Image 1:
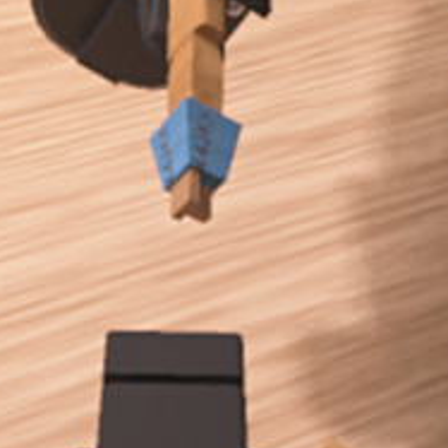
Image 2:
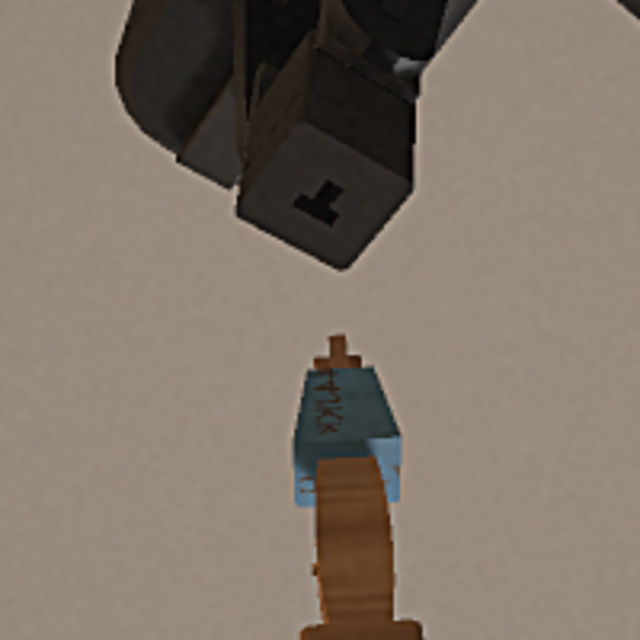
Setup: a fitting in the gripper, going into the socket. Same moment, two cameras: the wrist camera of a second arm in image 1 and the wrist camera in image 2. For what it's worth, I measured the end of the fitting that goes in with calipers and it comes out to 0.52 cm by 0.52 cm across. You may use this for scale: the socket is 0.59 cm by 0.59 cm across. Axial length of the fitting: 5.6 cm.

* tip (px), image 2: (337, 350)
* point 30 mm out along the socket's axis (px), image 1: (176, 221)
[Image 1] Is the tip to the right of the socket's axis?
yes
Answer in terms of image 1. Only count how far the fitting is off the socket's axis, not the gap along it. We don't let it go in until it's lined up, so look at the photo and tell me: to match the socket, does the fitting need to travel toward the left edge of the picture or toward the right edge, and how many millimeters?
Toward the left edge, 2.6 mm
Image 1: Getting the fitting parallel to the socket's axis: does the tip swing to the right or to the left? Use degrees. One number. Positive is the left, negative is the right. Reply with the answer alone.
-0.3
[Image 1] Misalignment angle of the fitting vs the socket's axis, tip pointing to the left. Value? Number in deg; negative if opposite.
0.3
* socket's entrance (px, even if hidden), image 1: (173, 376)
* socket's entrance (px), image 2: (323, 200)
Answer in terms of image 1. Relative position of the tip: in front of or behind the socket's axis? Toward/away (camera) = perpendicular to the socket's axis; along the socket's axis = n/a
in front
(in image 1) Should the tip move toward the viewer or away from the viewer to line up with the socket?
away
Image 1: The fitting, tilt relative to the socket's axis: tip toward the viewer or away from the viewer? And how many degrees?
away, 7.6°
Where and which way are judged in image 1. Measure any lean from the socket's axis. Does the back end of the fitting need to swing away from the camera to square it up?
Yes
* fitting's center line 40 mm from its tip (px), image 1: (196, 39)
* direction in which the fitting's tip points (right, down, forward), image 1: [-0.02, 0.79, -0.61]
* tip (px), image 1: (194, 214)
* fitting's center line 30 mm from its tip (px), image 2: (355, 575)
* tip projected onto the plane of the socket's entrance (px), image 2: (350, 195)
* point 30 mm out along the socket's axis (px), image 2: (306, 362)
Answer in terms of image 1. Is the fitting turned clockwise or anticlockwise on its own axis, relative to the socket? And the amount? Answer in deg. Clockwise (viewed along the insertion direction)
anticlockwise, 32.4°
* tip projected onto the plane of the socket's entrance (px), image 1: (194, 364)
